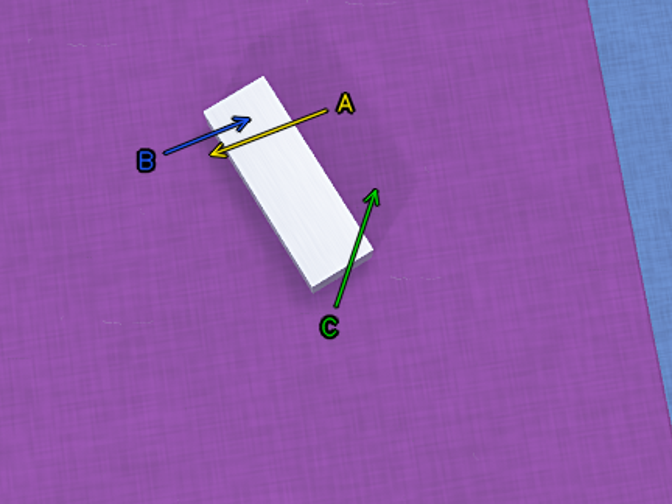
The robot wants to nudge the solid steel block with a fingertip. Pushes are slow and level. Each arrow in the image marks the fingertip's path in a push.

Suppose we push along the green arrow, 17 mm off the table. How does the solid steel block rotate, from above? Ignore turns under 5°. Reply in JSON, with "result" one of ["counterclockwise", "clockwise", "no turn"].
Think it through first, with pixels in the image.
The push goes from (336, 306) to (375, 190).
In the image, it goes mostly up.
The center of mass is at (288, 185).
The push's line passes right of the center of mass.
Pushing up, right of the center of mass, turns it counterclockwise.
Answer: {"result": "counterclockwise"}
